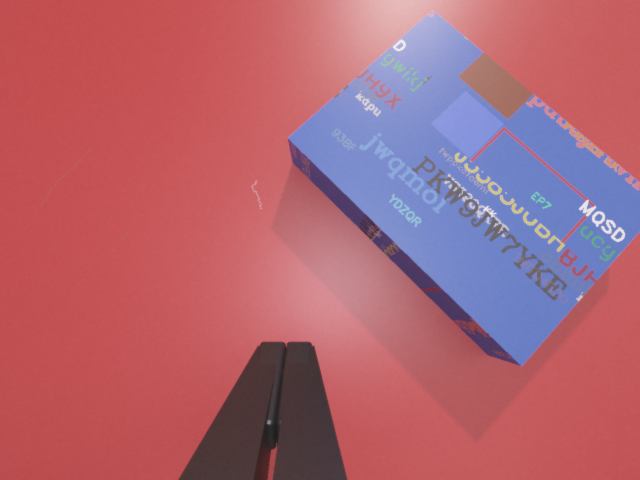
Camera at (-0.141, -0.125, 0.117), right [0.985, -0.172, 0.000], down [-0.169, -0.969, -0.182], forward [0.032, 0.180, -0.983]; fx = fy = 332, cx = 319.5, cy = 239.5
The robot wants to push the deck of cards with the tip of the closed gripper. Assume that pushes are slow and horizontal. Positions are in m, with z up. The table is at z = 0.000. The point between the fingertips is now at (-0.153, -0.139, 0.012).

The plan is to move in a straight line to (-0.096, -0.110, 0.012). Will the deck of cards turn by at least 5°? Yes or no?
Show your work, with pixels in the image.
The push goes from (286, 353) to (448, 230).
In the image, it goes mostly right.
The center of mass is at (459, 180).
The push's line passes below the center of mass.
Pushing right, below the center of mass, turns it counterclockwise.
Answer: Yes

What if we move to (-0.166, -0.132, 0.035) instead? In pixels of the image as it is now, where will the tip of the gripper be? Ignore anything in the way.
(220, 349)
